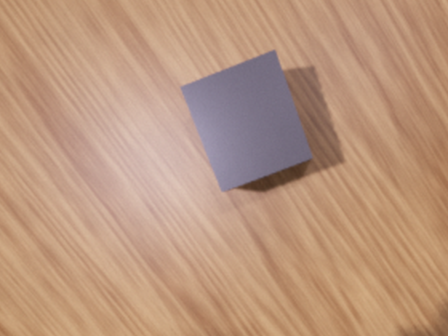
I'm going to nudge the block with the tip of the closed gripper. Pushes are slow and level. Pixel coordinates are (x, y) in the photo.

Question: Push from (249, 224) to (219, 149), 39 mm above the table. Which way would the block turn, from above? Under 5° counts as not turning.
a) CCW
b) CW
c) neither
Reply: b

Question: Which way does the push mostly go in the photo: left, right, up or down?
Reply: up
